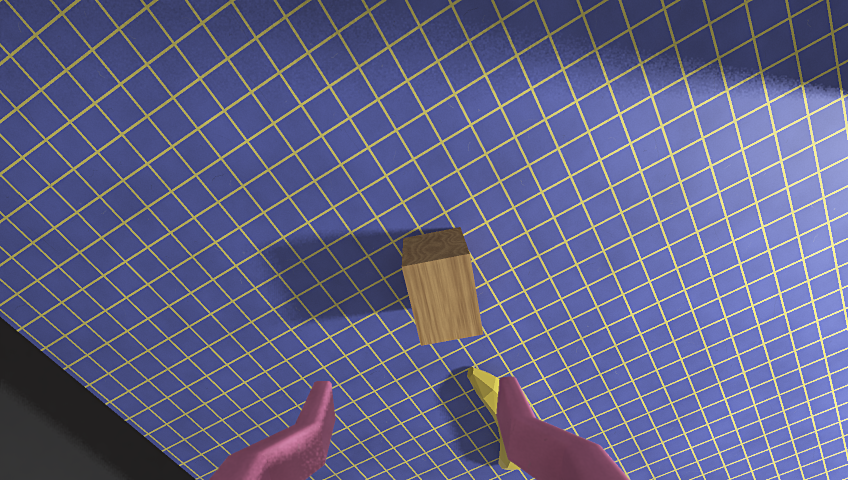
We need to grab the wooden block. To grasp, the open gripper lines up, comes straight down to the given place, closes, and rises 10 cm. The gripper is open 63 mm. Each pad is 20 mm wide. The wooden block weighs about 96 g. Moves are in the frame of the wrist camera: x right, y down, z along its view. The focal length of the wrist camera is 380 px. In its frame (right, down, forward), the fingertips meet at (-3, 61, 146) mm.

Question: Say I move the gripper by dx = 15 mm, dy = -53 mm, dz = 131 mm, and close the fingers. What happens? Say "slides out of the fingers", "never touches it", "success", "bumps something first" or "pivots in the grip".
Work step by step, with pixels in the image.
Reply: Open fingertips: (397, 252) and (483, 251)
Their height above the table: 29 mm
Way in: clear.
The fingers overlap it by 24 mm from their tips.
Width at the pads: 47 mm
Once gripped, the pads press on it about 5° from head-on.
Weight: about 96 g
Center of mass: (441, 284), 29 mm horizontally from the middle of where it's gripped
The pads can hold that.
Answer: success
